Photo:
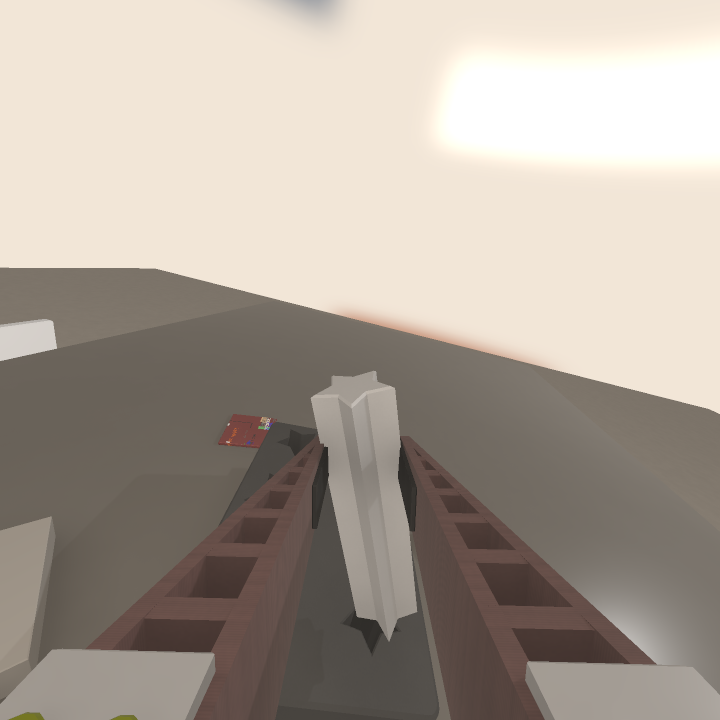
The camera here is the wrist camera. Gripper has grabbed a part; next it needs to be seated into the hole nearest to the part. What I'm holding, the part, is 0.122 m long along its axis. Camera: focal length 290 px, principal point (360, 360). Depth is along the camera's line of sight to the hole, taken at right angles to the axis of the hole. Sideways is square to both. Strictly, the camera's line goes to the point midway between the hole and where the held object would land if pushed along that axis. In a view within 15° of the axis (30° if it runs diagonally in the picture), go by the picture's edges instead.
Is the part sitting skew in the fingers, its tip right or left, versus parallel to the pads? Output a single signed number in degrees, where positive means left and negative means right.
-8
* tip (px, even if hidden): (386, 604)
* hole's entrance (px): (370, 615)
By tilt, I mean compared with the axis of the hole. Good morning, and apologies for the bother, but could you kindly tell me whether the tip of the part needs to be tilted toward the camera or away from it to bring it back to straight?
Toward
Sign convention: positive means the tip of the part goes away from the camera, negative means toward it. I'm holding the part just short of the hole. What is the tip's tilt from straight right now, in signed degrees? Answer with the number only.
9
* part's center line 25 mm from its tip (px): (381, 570)
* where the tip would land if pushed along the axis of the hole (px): (376, 629)
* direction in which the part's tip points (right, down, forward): [0.13, 0.93, 0.34]
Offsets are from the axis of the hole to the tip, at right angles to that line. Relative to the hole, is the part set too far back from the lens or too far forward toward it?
Too far forward toward the lens, 4 mm.
